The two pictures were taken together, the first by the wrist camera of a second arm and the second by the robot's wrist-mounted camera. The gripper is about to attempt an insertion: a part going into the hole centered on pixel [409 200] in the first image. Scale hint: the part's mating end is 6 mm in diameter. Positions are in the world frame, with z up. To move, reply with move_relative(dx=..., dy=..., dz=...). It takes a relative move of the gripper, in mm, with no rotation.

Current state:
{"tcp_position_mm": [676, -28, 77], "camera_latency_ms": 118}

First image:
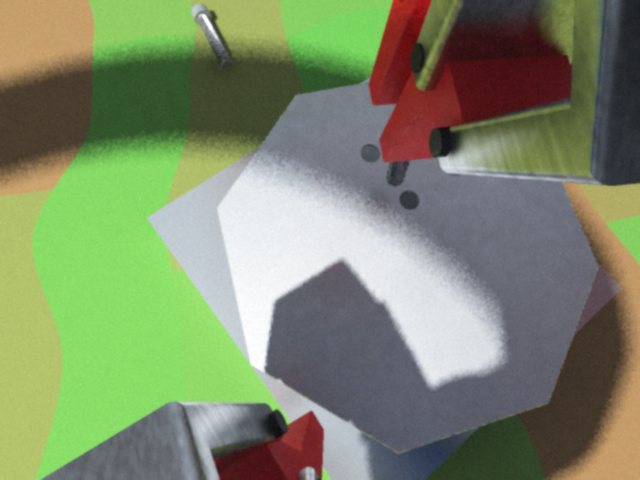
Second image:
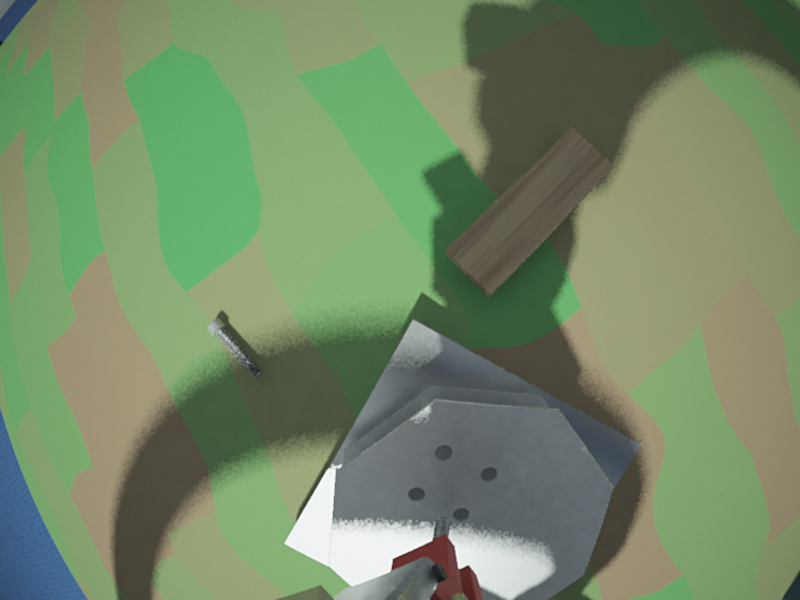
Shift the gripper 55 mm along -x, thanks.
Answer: move_relative(dx=-55, dy=0, dz=0)
